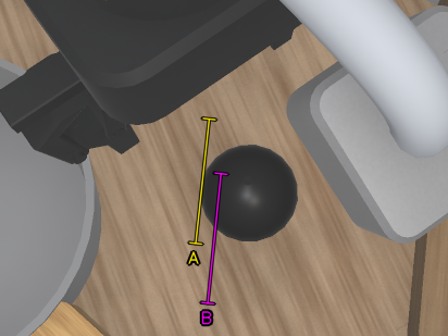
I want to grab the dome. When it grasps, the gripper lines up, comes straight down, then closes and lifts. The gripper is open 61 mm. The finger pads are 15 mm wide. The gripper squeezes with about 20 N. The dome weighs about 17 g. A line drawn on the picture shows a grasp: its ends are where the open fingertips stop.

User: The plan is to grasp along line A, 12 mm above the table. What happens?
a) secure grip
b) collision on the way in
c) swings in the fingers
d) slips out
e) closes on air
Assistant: d
